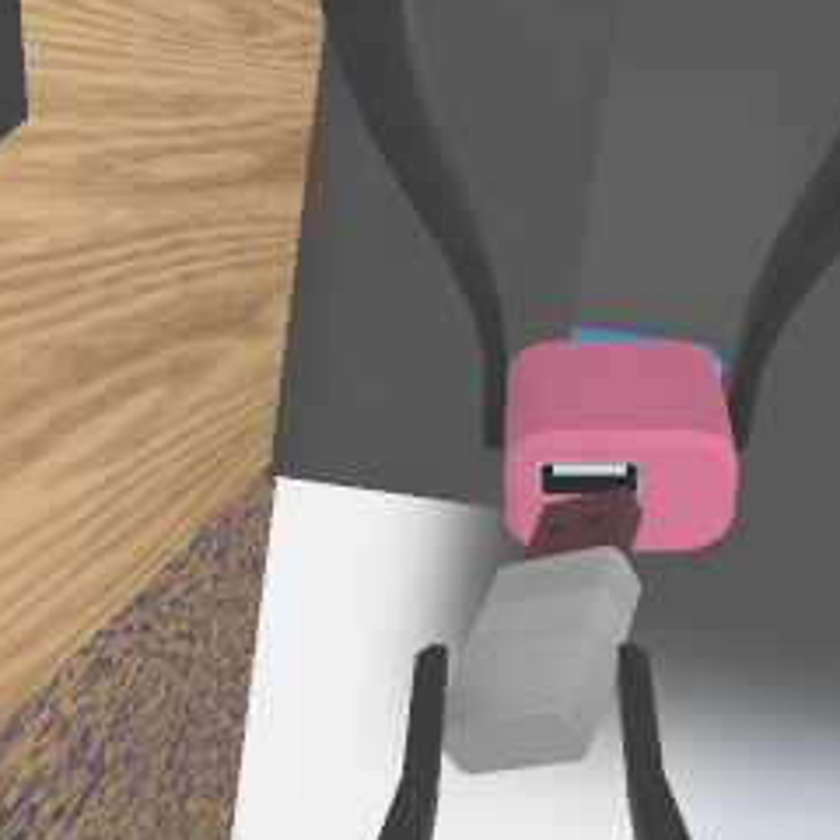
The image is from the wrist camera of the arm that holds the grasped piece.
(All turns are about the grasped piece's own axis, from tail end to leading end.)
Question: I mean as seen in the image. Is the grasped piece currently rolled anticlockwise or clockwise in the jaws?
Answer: anticlockwise

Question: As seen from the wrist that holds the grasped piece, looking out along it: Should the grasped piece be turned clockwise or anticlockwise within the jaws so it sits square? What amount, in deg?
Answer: clockwise, 28°

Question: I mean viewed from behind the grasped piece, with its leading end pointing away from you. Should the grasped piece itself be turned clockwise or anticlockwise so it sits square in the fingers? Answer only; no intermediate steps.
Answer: clockwise

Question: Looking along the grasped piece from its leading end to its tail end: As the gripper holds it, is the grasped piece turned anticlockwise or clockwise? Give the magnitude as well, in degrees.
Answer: clockwise, 28°
